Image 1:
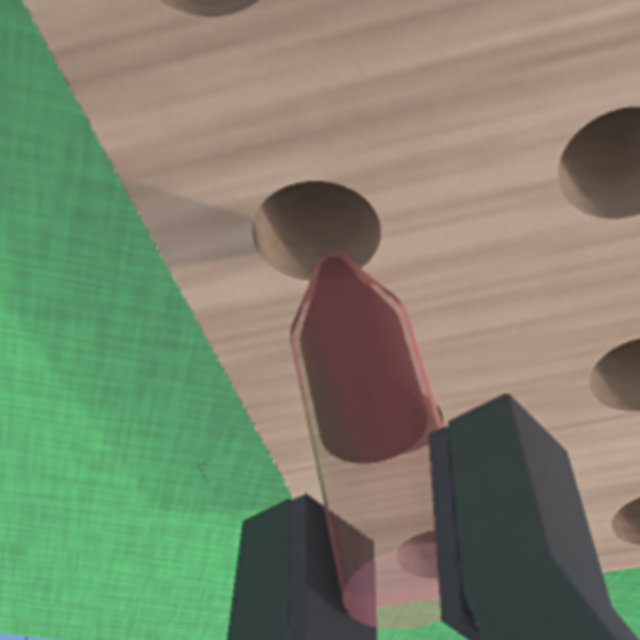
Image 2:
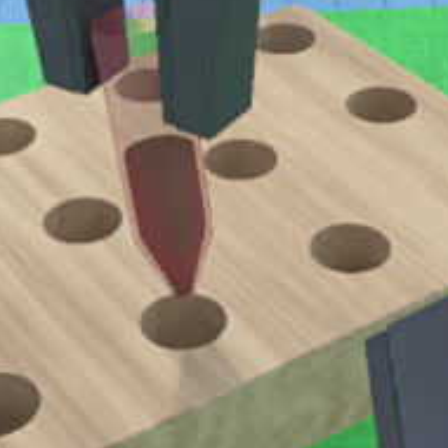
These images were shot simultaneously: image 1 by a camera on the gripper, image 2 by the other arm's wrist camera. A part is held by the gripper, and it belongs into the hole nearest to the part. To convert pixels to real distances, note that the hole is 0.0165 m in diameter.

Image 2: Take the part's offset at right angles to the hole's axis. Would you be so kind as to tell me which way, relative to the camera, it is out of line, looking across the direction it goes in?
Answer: Away from the camera
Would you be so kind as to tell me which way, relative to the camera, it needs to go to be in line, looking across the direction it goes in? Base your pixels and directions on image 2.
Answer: Toward the camera
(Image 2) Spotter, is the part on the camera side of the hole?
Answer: No
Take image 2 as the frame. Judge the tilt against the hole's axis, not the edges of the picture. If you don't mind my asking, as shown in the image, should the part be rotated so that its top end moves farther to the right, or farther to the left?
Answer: Its top end should move 5° farther to the right.
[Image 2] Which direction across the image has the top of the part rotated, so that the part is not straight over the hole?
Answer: Left
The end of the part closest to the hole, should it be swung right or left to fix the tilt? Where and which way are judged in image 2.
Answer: It should be swung left.
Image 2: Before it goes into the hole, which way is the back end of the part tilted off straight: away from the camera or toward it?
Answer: The back end is tilted 8° away from the camera.
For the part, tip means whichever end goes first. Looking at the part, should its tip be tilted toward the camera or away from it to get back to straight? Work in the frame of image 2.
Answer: away
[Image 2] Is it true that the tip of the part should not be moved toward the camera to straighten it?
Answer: Yes
